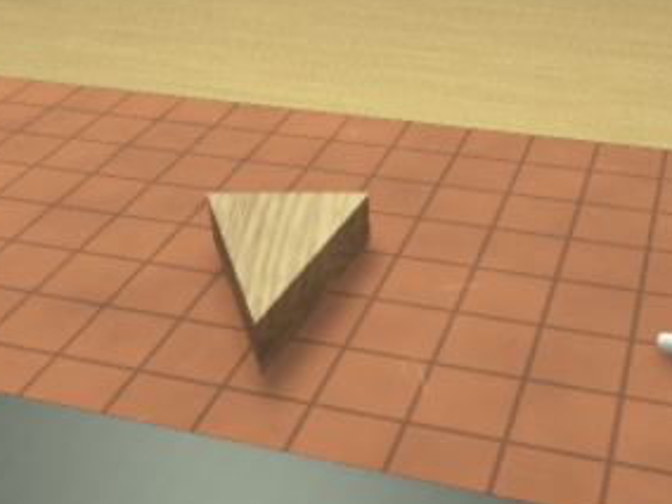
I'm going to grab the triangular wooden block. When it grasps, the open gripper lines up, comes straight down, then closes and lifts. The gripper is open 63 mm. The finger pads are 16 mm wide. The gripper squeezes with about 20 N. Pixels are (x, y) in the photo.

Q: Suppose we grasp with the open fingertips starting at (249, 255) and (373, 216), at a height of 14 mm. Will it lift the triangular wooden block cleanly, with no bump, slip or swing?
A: No.
